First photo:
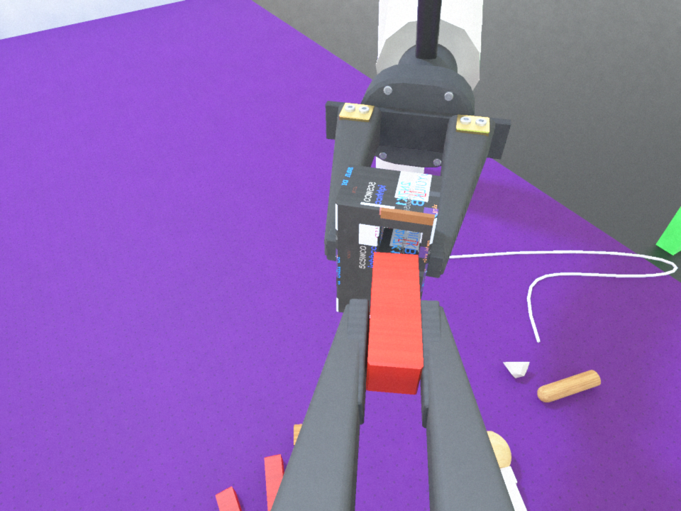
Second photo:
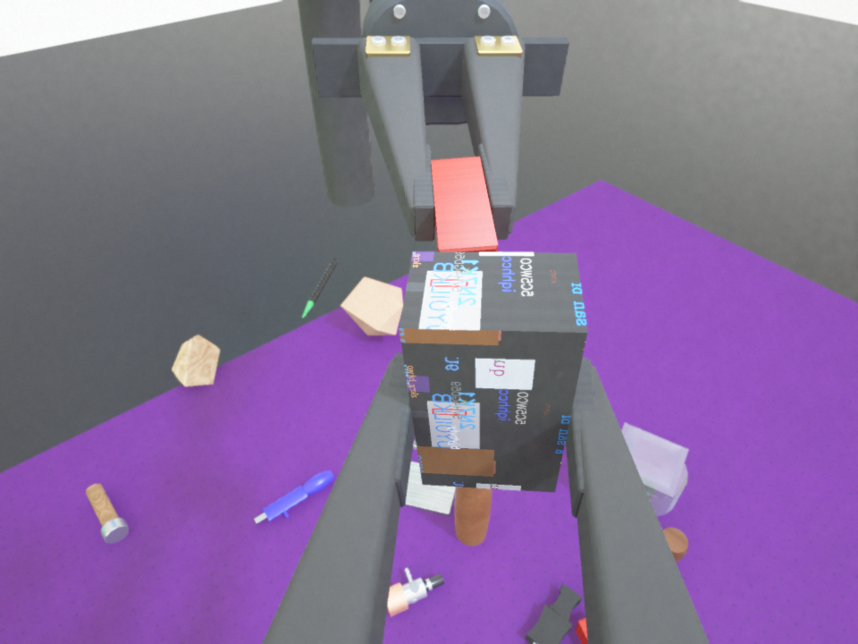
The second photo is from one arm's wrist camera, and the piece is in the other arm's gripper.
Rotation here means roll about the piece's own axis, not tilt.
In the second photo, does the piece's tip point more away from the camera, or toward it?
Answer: Toward

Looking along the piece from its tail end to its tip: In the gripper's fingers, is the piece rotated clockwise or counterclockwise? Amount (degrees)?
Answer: Clockwise, 4°

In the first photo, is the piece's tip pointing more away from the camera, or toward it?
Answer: Away

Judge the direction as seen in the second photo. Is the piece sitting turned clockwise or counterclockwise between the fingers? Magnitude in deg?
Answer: Counterclockwise, 4°

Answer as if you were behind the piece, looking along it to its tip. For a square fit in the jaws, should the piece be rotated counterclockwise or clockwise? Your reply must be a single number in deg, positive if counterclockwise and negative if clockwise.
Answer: +4

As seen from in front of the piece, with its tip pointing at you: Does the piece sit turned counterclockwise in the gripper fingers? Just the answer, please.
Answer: Yes
